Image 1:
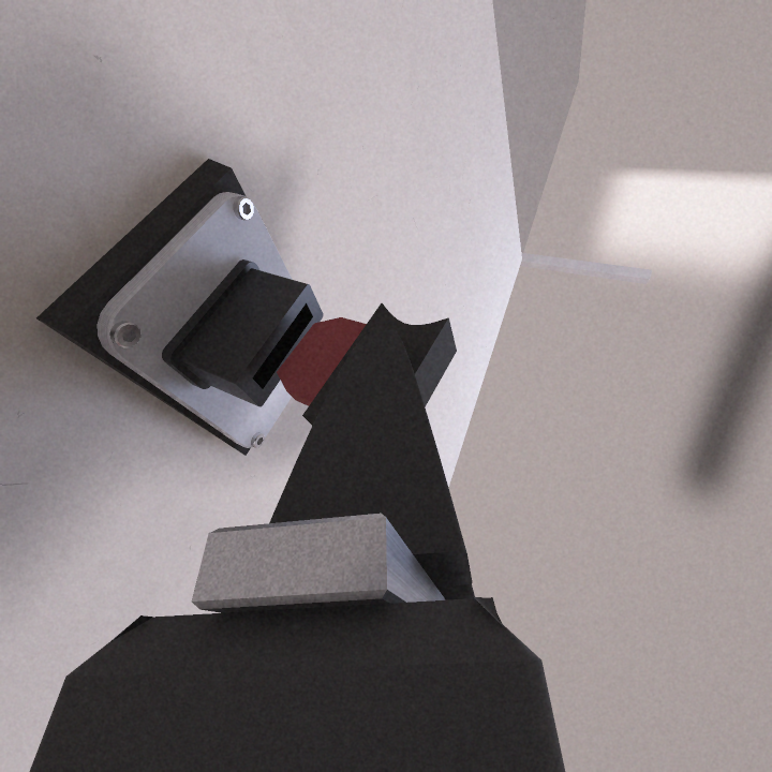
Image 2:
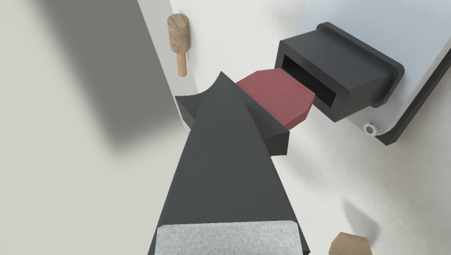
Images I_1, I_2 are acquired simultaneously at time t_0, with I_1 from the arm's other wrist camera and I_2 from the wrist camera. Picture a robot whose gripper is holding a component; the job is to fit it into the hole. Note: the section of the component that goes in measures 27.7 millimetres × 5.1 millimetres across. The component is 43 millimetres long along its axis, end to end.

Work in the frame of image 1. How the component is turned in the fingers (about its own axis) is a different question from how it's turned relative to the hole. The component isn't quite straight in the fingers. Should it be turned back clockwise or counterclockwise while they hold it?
It should be turned back clockwise, 4.3 degrees.
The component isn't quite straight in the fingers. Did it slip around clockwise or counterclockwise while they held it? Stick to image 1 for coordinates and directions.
It slipped around counterclockwise, 4.3 degrees.
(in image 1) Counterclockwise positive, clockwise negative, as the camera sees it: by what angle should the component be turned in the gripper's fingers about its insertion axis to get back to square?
-4.3°
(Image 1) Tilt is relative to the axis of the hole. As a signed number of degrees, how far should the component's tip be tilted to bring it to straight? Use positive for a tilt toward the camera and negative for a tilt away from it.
+10.2°
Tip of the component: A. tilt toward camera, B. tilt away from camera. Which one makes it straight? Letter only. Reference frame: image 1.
A
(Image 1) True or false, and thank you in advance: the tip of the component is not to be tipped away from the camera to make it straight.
True
